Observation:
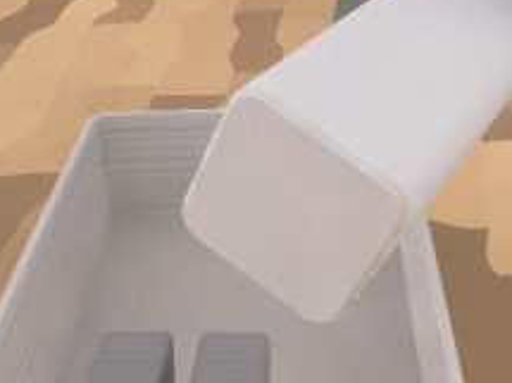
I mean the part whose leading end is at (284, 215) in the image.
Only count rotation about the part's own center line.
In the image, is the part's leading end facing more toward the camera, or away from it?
toward
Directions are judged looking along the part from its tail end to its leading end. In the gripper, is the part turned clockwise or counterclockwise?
counterclockwise
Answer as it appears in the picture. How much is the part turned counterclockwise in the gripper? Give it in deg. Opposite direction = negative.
-28
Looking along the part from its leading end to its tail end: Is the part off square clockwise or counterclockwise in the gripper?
clockwise
